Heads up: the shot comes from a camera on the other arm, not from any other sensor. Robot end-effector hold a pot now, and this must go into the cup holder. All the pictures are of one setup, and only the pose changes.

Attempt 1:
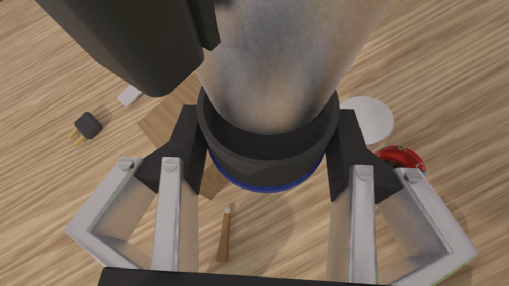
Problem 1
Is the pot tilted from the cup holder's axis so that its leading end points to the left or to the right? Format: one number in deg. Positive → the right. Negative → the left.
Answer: 0

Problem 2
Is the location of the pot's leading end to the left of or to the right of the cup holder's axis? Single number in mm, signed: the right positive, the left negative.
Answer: 0.0

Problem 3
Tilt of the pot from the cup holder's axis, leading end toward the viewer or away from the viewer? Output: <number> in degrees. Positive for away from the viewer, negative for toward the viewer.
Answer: 0
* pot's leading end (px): [268, 81]
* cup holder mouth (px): [267, 100]
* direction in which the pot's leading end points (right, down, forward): [0.03, 0.44, 0.90]

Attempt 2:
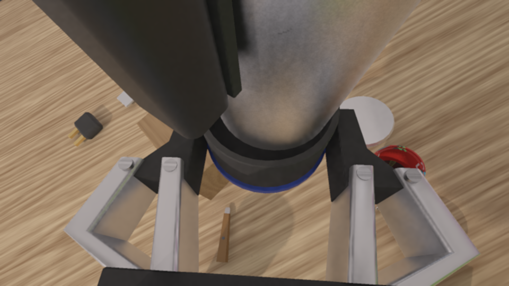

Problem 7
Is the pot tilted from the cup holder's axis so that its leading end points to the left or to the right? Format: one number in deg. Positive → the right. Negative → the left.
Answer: 0

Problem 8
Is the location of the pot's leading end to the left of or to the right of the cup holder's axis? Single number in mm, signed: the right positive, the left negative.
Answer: 2.3

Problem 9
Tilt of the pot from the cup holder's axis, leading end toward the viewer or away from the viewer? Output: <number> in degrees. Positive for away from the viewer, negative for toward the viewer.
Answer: 0
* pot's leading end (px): [274, 100]
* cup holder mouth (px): [267, 100]
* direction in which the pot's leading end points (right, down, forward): [0.03, 0.44, 0.90]

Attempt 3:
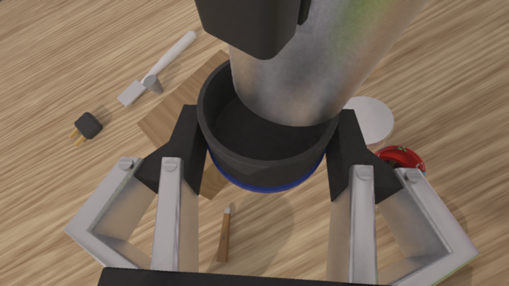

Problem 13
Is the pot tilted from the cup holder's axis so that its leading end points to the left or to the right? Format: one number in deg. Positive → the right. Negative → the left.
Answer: -5

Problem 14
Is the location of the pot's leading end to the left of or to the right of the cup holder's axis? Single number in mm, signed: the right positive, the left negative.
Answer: 7.2

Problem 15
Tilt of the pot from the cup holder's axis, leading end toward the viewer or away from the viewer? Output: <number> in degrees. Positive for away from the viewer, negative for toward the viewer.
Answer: -8
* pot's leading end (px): [290, 81]
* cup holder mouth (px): [267, 100]
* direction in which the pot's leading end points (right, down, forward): [-0.08, 0.55, 0.83]

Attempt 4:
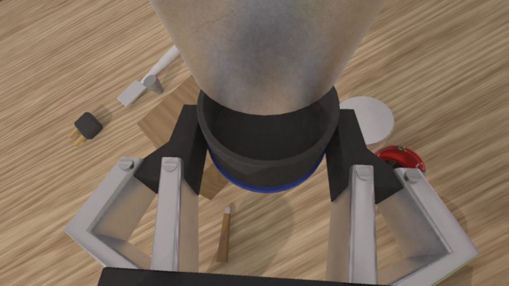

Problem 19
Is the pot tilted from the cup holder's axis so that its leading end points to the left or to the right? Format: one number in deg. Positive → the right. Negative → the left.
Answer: 0

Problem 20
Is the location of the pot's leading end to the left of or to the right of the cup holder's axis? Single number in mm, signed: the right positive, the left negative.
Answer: -1.0

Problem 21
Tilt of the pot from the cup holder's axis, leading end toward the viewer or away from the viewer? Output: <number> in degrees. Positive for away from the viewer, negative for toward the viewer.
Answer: 0
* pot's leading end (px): [265, 50]
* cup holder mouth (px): [267, 100]
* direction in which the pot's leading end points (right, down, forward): [0.03, 0.44, 0.90]

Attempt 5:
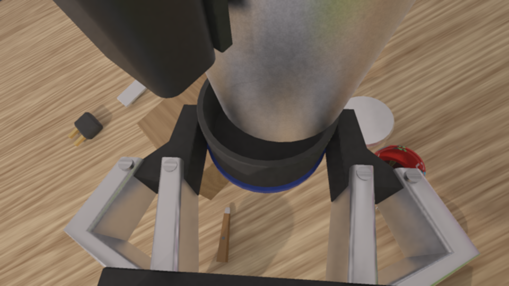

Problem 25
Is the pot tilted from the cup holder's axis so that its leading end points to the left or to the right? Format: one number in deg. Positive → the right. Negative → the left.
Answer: 2

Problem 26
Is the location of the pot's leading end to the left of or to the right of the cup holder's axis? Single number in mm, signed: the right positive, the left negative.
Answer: 4.2

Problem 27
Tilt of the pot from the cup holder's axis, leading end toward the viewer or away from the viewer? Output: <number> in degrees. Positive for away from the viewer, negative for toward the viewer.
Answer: -3
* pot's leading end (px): [281, 88]
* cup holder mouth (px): [267, 100]
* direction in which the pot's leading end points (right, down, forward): [0.06, 0.49, 0.87]

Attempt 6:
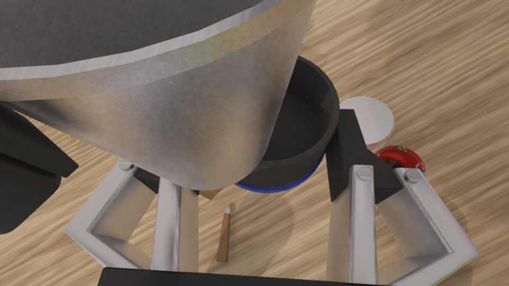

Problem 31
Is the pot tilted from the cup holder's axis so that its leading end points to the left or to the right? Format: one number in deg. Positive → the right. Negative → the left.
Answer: 0

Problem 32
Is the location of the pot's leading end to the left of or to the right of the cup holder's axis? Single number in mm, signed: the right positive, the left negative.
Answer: -20.9

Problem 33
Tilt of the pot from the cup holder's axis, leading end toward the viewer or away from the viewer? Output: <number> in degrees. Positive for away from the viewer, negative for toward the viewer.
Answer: 0
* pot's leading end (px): [210, 131]
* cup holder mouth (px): [267, 100]
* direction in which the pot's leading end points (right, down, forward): [0.03, 0.44, 0.90]

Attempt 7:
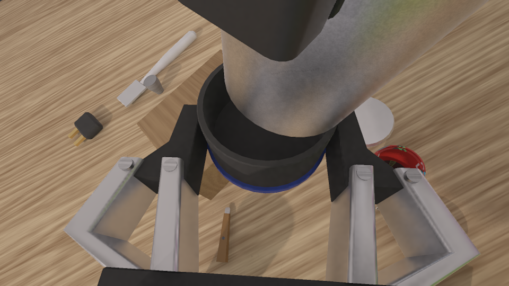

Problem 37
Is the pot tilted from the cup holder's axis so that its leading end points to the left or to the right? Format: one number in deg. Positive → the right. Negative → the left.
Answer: -11

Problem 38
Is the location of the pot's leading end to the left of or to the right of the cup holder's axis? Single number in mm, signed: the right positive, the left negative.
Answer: 6.3

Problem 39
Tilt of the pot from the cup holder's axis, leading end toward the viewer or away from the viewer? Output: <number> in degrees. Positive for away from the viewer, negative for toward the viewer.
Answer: -4
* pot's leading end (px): [288, 81]
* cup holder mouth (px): [267, 100]
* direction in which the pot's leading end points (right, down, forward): [-0.16, 0.47, 0.87]

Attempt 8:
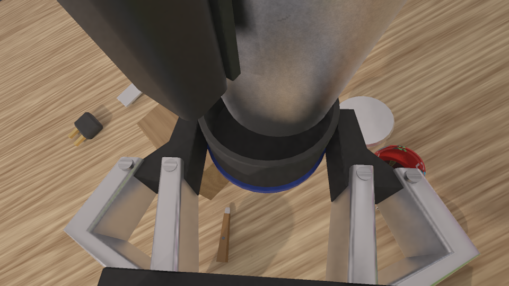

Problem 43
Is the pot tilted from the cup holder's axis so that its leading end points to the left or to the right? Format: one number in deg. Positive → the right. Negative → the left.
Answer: 1

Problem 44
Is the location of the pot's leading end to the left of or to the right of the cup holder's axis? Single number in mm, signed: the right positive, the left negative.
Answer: 3.3

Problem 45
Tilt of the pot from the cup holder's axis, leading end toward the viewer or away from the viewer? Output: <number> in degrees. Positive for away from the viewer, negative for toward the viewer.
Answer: 3
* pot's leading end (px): [277, 87]
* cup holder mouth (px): [267, 100]
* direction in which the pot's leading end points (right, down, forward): [0.06, 0.40, 0.92]
